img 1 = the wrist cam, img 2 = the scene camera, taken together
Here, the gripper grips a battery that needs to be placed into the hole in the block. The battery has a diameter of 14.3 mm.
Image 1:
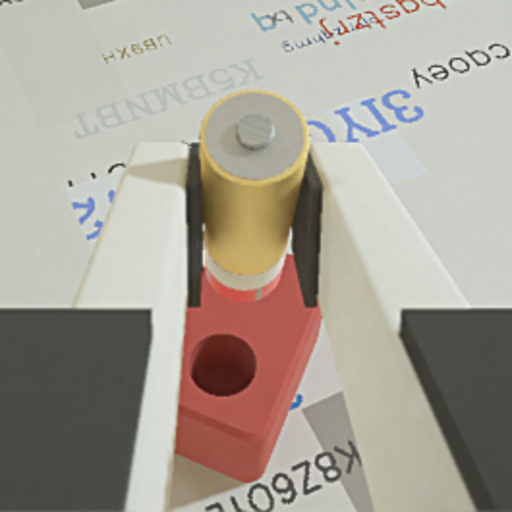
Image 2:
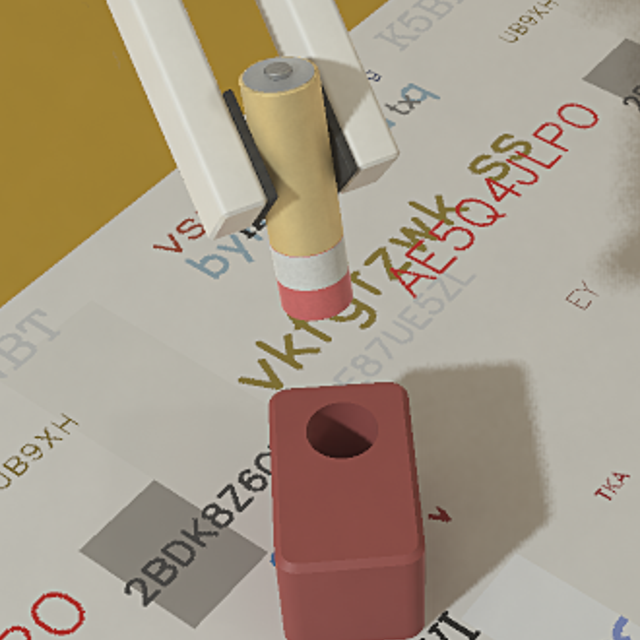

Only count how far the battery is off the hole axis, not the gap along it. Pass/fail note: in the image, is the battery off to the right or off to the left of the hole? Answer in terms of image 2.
Off to the left
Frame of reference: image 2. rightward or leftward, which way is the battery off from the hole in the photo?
leftward
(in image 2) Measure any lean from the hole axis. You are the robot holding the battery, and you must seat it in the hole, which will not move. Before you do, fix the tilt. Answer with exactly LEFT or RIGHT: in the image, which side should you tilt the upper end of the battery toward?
RIGHT
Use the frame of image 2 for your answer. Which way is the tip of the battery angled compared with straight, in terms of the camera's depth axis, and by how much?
Toward the camera, 11°
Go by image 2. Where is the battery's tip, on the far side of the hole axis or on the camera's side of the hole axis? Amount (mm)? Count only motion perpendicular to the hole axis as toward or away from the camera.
1 mm to the camera's side
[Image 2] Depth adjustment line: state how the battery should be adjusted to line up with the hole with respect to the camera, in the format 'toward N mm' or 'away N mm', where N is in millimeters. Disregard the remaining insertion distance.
away 1 mm
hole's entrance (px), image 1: (222, 364)
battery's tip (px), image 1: (243, 266)
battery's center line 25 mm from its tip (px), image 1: (248, 212)
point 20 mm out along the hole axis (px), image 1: (223, 323)
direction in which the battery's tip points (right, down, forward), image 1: [0.00, 0.41, 0.91]
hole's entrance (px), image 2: (342, 430)
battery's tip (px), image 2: (317, 300)
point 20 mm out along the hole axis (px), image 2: (338, 370)
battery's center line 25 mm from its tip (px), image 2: (299, 193)
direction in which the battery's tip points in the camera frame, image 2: [0.07, 0.77, 0.63]
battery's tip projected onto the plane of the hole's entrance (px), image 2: (327, 435)
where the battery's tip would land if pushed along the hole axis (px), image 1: (238, 364)
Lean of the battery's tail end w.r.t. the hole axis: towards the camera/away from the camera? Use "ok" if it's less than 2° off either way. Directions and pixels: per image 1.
towards
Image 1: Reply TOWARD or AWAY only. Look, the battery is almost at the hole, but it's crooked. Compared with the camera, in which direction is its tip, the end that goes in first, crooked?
AWAY
